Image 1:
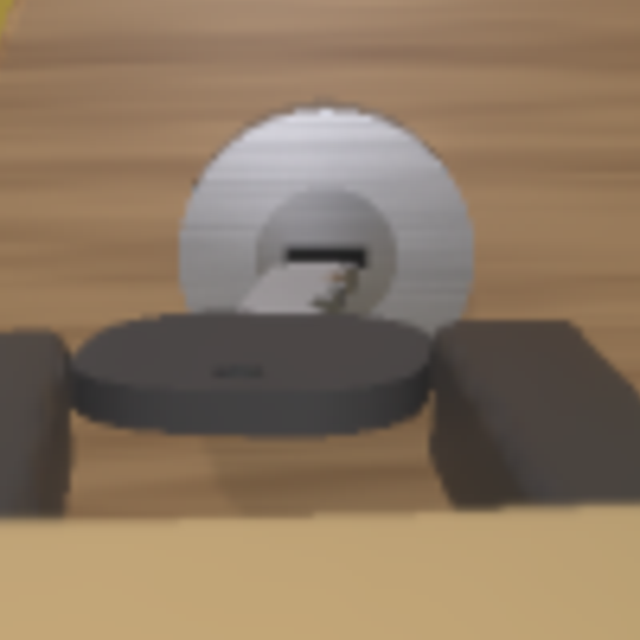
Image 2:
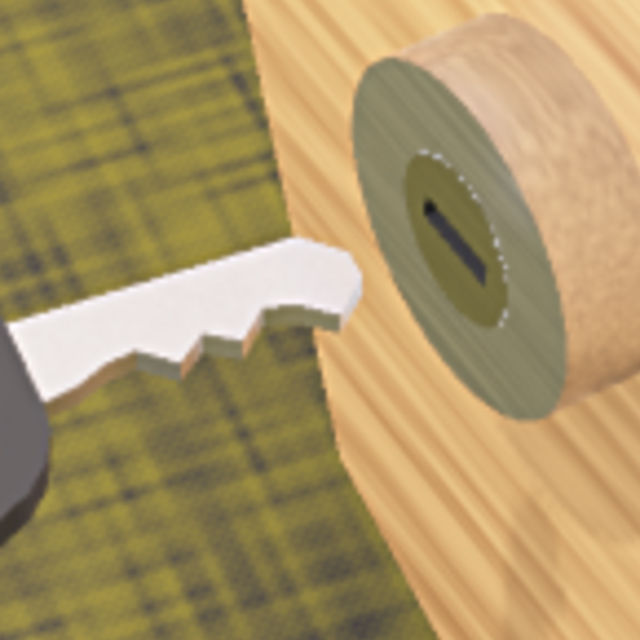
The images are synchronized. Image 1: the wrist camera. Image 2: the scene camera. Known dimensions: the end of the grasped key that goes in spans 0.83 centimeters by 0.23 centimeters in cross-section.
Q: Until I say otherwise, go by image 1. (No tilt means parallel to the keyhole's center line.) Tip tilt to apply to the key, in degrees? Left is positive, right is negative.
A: +8.0°
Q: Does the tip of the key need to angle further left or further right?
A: Further left
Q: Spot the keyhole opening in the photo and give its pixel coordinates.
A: [326, 258]
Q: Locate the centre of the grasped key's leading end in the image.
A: [318, 273]
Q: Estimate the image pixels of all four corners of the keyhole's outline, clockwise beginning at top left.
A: [284, 246], [368, 245], [368, 269], [284, 270]
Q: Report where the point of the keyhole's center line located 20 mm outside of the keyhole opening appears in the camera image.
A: [331, 298]
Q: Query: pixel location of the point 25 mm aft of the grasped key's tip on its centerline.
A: [281, 328]
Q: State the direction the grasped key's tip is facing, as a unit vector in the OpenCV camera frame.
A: [0.22, -0.14, 0.97]
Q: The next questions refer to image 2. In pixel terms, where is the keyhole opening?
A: [455, 240]
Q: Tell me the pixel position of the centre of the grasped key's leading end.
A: [354, 274]
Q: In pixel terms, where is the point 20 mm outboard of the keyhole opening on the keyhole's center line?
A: [227, 343]
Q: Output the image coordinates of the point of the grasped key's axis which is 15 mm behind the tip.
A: [168, 331]
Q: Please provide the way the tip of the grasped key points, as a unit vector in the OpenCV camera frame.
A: [0.93, -0.27, 0.25]
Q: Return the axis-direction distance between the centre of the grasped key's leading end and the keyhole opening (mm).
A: 8.4 mm
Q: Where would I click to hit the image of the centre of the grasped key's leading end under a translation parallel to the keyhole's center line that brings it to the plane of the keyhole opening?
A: [448, 231]
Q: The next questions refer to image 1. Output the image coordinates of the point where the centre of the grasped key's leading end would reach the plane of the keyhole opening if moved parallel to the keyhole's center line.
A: [317, 257]
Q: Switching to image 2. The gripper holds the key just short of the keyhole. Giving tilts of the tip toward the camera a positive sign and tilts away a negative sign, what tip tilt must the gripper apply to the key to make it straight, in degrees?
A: -4.3°
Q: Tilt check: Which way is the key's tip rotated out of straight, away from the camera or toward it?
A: The tip is rotated 4.3° toward the camera.
